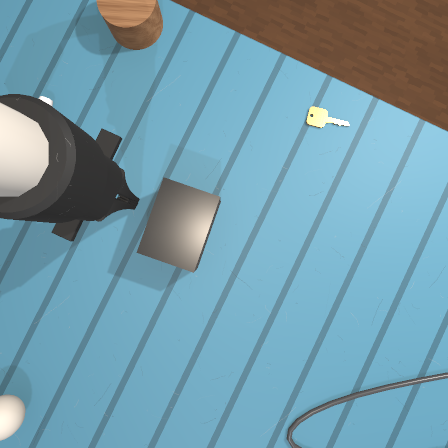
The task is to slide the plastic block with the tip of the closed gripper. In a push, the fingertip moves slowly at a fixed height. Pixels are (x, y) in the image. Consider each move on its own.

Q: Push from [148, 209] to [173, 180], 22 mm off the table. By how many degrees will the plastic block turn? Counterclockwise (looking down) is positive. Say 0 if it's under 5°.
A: -12

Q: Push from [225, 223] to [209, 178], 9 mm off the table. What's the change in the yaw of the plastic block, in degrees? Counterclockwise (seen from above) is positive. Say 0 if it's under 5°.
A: 24

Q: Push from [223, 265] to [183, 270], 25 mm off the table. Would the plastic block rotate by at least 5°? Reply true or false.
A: true

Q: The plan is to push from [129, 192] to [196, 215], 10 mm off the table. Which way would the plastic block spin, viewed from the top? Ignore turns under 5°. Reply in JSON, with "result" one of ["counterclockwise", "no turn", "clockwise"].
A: {"result": "clockwise"}

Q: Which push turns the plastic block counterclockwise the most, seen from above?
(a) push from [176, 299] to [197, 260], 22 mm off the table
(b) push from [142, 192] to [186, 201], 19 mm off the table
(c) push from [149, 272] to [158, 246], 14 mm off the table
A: (a)

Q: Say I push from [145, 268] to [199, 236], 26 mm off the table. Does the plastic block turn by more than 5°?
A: Yes.

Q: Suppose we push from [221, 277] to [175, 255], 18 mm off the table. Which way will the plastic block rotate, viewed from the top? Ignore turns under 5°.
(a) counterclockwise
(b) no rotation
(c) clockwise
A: c
